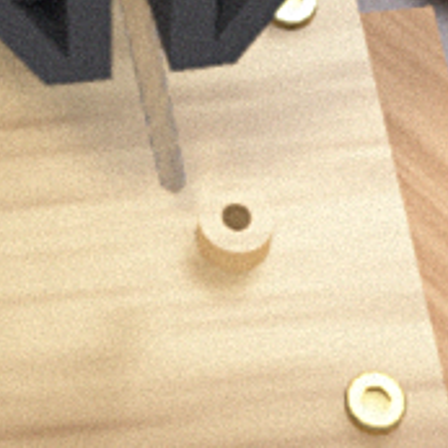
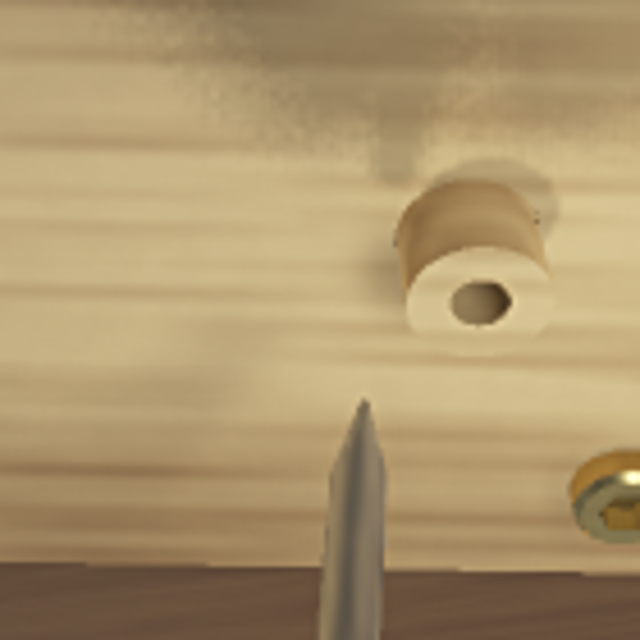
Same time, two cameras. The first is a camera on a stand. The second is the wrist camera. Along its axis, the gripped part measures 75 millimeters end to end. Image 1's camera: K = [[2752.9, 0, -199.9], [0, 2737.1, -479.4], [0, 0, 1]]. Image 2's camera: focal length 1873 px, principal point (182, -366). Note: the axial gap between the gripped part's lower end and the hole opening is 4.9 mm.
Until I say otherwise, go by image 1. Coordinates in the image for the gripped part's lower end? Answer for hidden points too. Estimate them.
(175, 192)

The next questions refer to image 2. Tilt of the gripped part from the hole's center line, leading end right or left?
right

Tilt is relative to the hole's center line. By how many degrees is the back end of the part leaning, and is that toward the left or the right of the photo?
9°, toward the left.

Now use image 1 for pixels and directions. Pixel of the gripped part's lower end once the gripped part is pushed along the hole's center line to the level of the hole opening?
(172, 221)

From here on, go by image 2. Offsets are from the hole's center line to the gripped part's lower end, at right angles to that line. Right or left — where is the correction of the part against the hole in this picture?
Right

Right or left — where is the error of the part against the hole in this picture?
Left

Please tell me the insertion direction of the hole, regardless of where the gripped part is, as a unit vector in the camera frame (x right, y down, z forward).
[0.00, -0.44, 0.90]

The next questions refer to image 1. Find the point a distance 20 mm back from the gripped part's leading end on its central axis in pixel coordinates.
(155, 96)

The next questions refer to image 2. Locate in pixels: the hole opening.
(480, 303)

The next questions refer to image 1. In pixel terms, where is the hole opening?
(236, 217)

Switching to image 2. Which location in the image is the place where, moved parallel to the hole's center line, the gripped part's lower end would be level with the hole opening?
(353, 298)

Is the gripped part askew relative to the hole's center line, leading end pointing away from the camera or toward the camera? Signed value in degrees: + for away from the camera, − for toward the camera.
-5

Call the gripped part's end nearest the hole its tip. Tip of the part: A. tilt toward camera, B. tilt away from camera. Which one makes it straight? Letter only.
B

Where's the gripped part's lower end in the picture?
(364, 401)

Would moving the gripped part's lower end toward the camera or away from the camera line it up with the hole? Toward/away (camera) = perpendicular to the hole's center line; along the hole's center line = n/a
away

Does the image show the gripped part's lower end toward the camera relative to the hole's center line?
yes

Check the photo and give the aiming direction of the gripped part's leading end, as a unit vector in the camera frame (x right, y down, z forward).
[0.14, -0.52, 0.84]

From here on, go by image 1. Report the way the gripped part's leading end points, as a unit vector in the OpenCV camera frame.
[0.18, 0.53, 0.83]

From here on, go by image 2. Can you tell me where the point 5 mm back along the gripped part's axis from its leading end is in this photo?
(355, 530)
